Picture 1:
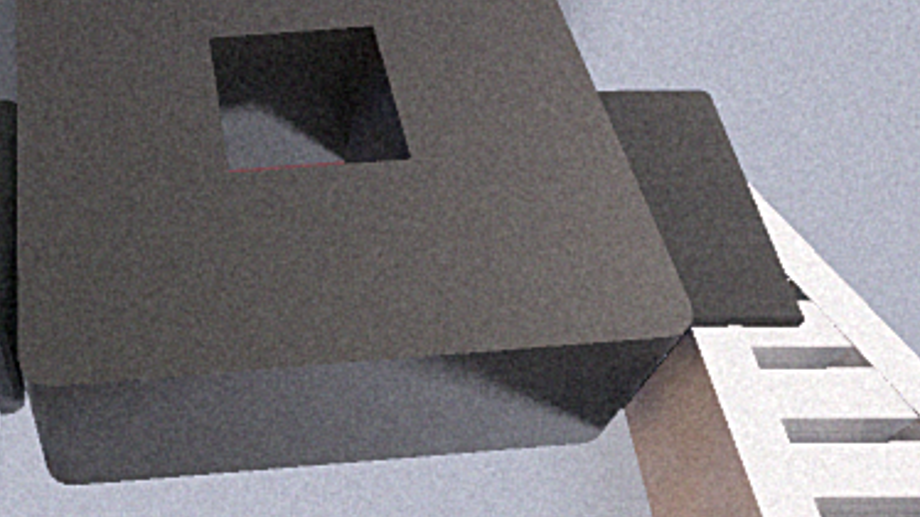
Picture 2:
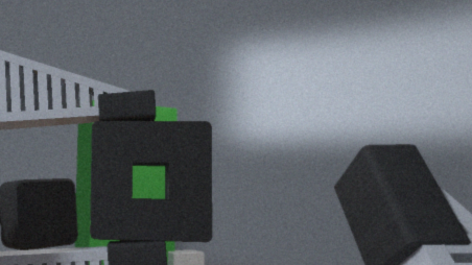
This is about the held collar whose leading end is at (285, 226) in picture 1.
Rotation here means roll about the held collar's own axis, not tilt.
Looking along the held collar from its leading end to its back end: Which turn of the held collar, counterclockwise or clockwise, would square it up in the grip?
Counterclockwise
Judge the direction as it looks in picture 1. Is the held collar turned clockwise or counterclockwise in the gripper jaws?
Counterclockwise
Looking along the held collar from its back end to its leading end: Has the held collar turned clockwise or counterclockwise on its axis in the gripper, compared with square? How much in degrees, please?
Counterclockwise, 4 degrees
